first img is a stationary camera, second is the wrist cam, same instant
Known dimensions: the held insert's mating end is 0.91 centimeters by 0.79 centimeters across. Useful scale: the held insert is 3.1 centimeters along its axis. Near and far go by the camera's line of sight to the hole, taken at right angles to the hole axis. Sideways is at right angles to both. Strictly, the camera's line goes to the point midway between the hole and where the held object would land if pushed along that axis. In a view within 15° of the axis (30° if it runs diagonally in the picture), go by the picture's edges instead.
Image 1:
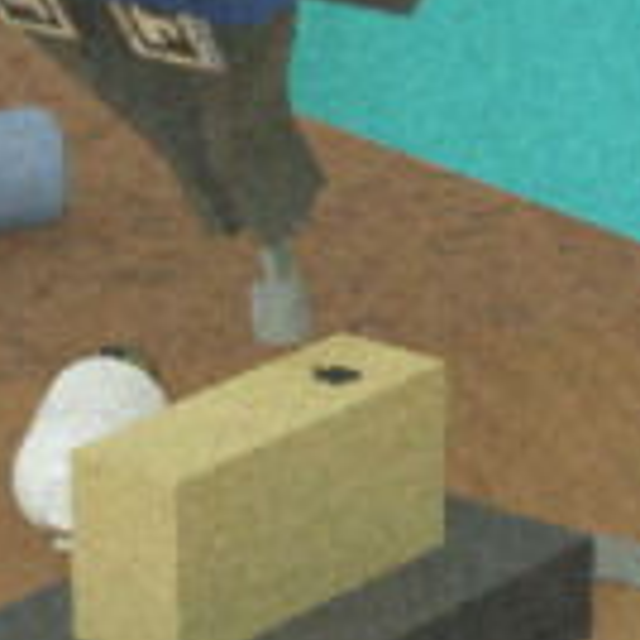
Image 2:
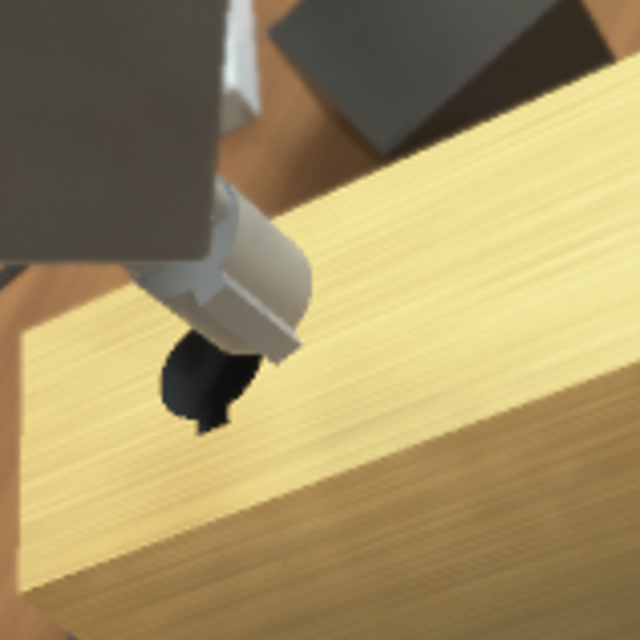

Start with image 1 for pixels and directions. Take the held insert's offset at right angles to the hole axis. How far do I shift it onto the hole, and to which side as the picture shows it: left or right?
8 mm to the right
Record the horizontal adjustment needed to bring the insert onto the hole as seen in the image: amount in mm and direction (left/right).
8 mm right
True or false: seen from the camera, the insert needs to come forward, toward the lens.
False
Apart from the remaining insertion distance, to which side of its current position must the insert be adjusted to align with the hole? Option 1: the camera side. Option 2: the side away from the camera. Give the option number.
2
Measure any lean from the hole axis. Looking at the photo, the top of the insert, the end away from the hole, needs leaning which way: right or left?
right
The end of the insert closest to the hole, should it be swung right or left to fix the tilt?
It should be swung left.
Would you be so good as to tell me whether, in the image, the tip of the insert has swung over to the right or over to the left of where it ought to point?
It has swung 8° over to the right.
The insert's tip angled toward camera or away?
toward
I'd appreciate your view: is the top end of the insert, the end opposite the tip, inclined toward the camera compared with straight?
No
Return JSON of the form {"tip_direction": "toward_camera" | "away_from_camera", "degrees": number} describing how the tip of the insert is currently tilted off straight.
{"tip_direction": "toward_camera", "degrees": 7}
